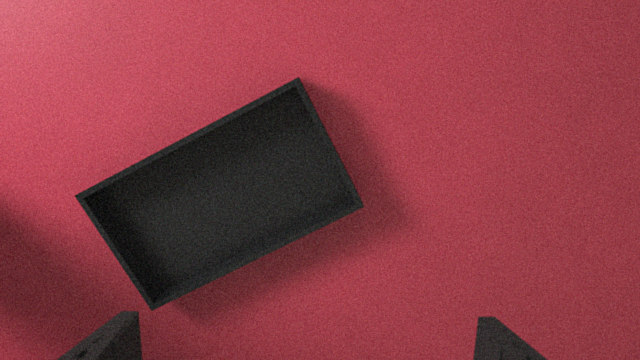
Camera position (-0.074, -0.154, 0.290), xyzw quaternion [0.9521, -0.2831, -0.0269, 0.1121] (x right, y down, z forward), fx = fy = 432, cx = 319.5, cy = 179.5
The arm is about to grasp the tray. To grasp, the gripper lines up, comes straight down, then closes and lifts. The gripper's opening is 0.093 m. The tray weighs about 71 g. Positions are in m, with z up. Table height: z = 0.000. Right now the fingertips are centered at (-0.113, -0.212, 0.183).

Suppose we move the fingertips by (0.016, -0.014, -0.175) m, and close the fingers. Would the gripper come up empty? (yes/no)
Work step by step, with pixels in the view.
Open fingertips: (274, 188) and (412, 191)
Their height above the table: 0.008 m
Way in: clear.
The fingers overlap it by 0.012 m from their tips.
Width at the pads: 0.012 m
Once gripped, the pads press on it head-on.
Weight: about 71 g
Center of mass: (224, 195), 0.088 m horizontally from the middle of where it's gripped
The pads can hold that.
Answer: no

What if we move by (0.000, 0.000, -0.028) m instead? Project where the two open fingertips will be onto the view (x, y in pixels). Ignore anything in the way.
(173, 288) and (445, 293)

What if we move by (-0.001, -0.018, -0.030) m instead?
(203, 327) and (464, 331)

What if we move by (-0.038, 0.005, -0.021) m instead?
(65, 343) and (346, 347)

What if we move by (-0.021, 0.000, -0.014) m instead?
(104, 344) and (400, 348)

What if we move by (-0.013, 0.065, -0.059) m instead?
(67, 136) and (310, 142)
